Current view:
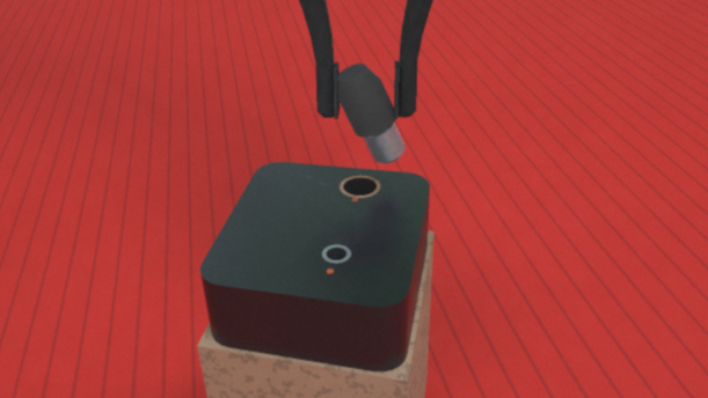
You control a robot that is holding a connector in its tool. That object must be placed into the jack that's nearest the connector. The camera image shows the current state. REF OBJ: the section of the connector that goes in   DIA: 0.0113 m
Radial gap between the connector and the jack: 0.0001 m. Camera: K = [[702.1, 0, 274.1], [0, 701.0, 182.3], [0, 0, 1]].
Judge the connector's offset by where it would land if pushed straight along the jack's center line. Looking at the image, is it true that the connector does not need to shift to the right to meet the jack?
Yes
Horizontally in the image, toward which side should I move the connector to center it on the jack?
The left.
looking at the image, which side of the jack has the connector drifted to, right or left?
right
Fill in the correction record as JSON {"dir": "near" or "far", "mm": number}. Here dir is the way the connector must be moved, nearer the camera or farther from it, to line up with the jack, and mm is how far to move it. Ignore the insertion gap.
{"dir": "near", "mm": 4.0}
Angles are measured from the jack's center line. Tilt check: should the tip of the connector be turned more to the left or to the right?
left
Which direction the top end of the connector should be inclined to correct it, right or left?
It should be inclined to the right.
